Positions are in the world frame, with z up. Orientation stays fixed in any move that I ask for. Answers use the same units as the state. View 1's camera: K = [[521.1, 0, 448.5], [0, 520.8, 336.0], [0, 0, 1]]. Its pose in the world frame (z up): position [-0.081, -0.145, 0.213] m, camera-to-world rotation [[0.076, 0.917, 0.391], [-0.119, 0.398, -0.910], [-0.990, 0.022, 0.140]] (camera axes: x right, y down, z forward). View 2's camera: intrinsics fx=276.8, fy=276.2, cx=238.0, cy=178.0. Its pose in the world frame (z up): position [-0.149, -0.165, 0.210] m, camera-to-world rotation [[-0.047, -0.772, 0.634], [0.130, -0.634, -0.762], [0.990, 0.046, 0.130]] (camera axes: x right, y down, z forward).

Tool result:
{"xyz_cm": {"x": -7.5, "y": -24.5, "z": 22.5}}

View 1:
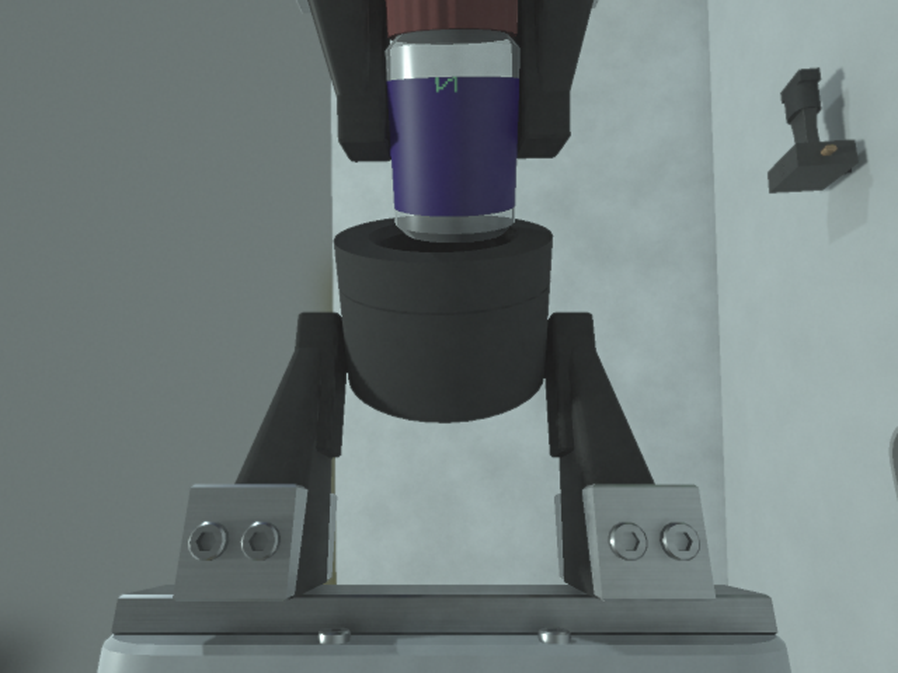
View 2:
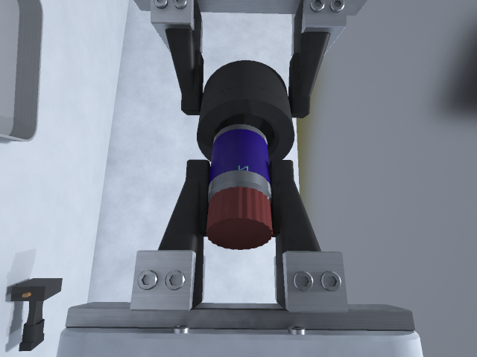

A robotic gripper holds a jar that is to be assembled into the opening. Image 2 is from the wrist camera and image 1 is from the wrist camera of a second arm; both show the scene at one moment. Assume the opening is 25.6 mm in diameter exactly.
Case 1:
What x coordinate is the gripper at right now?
-7.5
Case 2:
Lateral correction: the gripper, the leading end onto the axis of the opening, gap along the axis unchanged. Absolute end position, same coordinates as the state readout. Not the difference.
{"x": -7.5, "y": -24.4, "z": 22.7}
